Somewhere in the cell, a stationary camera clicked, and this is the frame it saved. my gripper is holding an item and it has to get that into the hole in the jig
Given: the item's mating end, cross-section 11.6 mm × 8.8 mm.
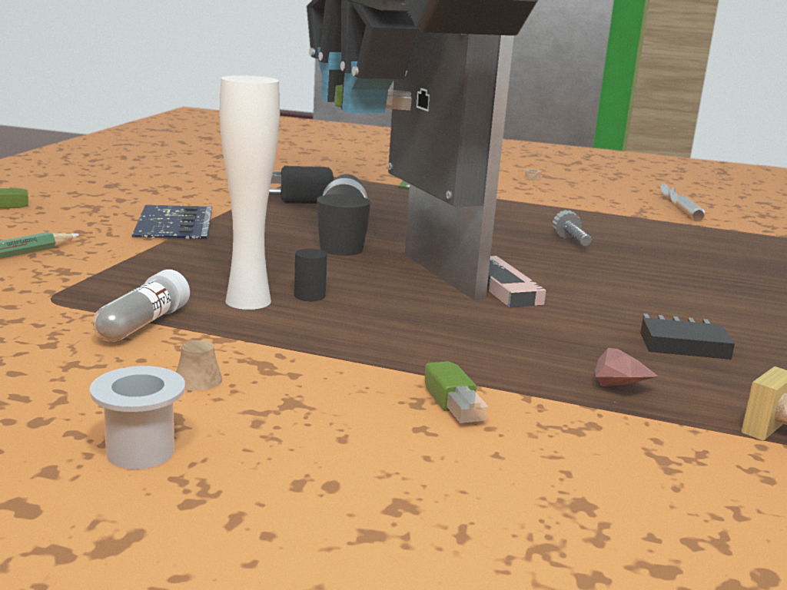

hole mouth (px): (423, 101)
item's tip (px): (409, 102)
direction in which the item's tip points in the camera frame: [0.99, 0.06, 0.16]
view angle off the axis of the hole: 61.7°

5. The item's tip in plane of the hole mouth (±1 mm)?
no
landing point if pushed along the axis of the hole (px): (422, 102)

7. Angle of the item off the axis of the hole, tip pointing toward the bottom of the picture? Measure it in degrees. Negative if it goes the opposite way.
5.2

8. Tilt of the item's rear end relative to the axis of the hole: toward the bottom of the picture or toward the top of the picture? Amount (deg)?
5.2° up

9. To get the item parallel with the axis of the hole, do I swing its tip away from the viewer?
yes

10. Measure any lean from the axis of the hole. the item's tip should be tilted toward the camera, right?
no
